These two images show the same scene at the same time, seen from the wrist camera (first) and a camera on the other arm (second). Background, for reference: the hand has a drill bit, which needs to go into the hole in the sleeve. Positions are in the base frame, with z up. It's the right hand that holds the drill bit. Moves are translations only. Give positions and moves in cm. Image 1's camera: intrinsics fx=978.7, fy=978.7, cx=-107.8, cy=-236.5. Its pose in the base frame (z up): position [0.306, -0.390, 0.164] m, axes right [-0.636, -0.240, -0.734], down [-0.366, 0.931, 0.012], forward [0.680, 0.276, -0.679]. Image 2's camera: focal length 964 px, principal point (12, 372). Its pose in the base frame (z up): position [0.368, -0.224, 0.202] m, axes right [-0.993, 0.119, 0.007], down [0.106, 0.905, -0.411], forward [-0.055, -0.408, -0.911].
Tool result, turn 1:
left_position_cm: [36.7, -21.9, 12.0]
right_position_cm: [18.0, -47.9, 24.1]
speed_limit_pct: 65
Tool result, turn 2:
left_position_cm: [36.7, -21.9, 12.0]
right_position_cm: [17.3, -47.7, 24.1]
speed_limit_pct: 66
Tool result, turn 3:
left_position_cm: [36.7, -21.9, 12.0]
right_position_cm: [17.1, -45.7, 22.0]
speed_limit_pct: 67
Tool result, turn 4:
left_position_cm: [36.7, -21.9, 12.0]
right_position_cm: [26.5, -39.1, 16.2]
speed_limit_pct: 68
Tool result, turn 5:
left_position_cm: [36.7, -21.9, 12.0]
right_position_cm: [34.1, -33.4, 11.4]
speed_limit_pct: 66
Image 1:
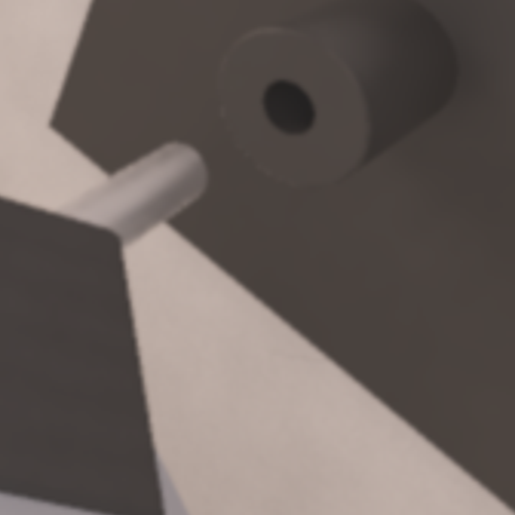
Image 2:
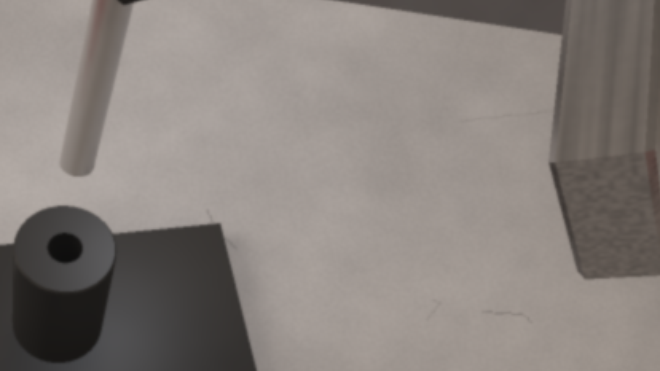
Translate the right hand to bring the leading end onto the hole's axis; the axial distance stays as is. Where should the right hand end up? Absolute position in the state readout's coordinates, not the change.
[34.1, -33.4, 11.4]
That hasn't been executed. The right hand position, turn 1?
[18.0, -47.9, 24.1]
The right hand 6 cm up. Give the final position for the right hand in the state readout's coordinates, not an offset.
[34.1, -33.4, 17.4]
